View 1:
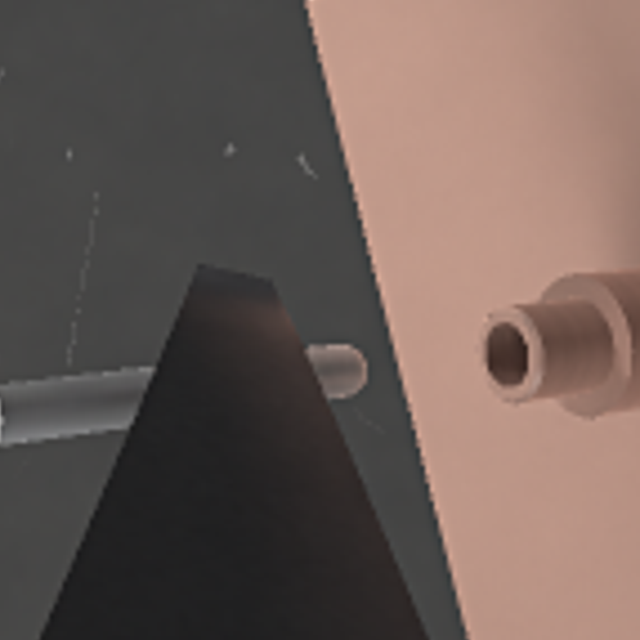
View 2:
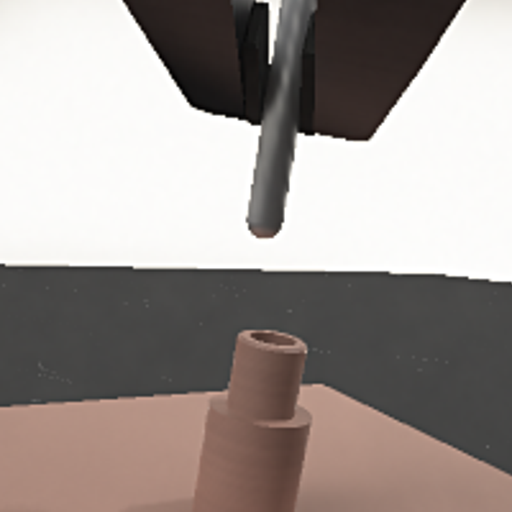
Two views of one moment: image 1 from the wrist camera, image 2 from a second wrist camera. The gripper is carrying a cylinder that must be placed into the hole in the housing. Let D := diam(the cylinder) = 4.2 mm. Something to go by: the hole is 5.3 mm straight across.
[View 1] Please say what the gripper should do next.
Shift the cylinder 6.9 mm toward the viewer. Then guide it straight in.
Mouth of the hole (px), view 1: [506, 355]
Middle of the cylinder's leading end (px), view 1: [361, 368]
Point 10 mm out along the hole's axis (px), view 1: [411, 367]
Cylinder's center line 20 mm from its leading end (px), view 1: [151, 395]
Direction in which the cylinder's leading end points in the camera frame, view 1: [0.80, 0.01, 0.60]
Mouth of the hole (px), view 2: [273, 338]
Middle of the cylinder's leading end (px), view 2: [261, 238]
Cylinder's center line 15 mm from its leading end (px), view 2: [284, 100]
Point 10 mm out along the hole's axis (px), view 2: [288, 249]
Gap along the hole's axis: 9.6 mm
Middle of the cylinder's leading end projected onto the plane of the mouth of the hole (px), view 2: [248, 321]
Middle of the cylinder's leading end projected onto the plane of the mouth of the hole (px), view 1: [451, 356]
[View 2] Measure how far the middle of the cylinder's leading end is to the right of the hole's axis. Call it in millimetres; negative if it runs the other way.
-3.1
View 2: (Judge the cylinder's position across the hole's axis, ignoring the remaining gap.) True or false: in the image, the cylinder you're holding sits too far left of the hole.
True
